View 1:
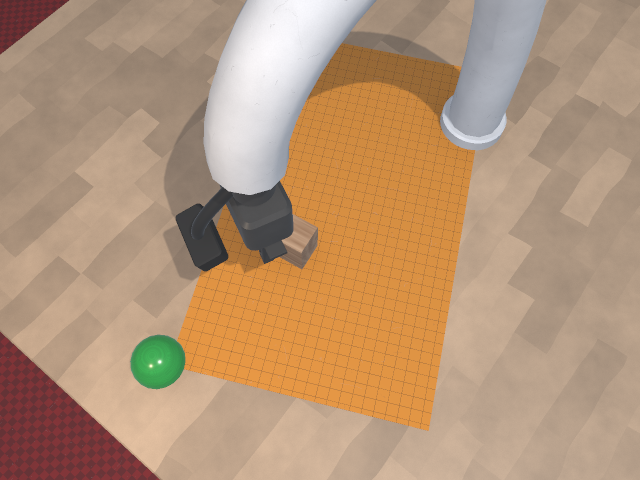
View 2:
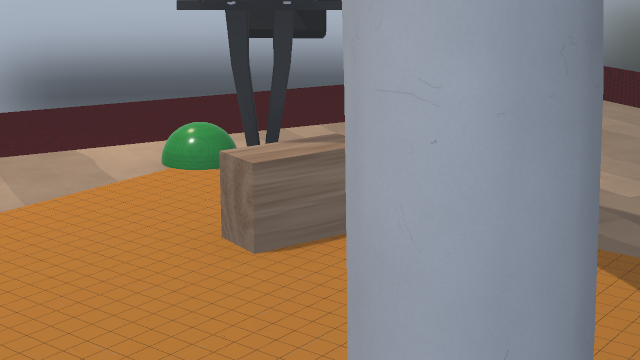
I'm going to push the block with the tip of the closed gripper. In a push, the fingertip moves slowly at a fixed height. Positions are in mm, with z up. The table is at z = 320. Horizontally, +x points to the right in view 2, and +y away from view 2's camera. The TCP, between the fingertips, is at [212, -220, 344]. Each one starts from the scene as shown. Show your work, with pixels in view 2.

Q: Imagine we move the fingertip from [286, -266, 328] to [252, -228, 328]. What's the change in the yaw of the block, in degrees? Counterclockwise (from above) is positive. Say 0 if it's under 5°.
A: Center of mass: [297, 190]
Path: [379, 229] to [323, 212]
Looking along the push, its line passes 25 mm right of the center of mass.
Pushing on the right turns it counterclockwise.
Answer: 38

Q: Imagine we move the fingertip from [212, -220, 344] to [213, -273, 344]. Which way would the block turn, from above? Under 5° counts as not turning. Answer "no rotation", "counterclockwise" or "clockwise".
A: Center of mass: [297, 190]
Path: [263, 184] to [260, 207]
Looking along the push, its line passes 23 mm right of the center of mass.
Pushing on the right turns it counterclockwise.
Answer: counterclockwise

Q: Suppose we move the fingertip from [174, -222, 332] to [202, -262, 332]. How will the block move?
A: Center of mass: [297, 190]
Path: [206, 203] to [243, 221]
Looking along the push, its line passes 36 mm right of the center of mass.
Pushing on the right turns it counterclockwise.
Answer: It slides, and turns counterclockwise by about 25° (seen from above).

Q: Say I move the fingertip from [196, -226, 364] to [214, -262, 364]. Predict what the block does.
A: Center of mass: [297, 190]
Path: [237, 158] to [262, 172]
Looking along the push, its line passes 26 mm right of the center of mass.
Pushing on the right turns it counterclockwise.
Answer: It slides, and turns counterclockwise by about 30° (seen from above).

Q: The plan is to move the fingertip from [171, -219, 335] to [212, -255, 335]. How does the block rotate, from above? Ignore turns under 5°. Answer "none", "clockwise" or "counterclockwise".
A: Center of mass: [297, 190]
Path: [202, 198] to [260, 214]
Looking along the push, its line passes 22 mm right of the center of mass.
Pushing on the right turns it counterclockwise.
Answer: counterclockwise
